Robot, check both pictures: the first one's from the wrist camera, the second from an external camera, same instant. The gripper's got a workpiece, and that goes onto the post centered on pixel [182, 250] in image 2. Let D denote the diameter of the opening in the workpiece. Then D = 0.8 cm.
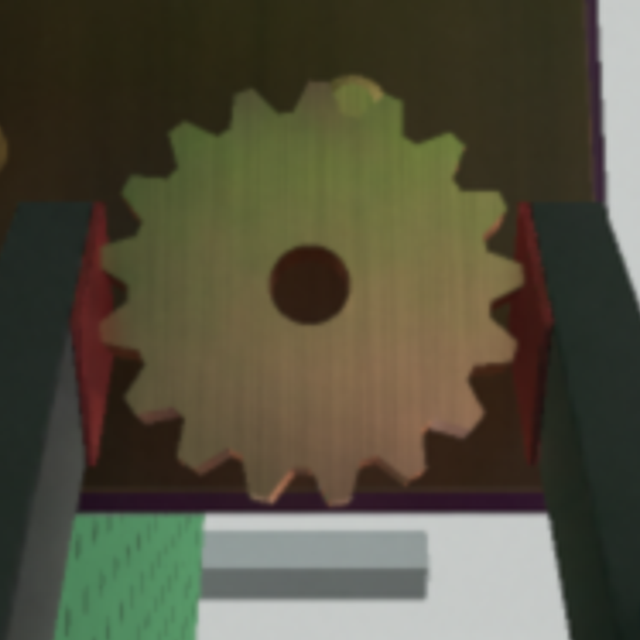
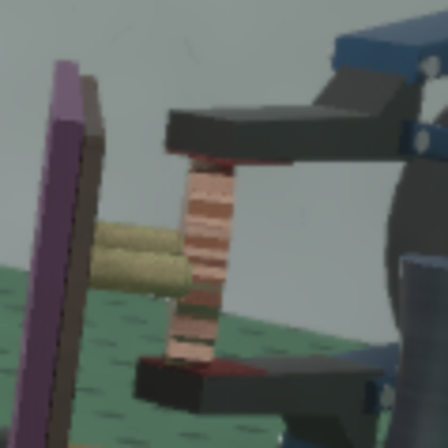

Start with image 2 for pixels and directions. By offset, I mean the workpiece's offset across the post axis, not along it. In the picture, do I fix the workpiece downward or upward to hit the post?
Fix it upward in the picture.
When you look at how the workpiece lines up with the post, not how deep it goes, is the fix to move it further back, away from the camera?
No
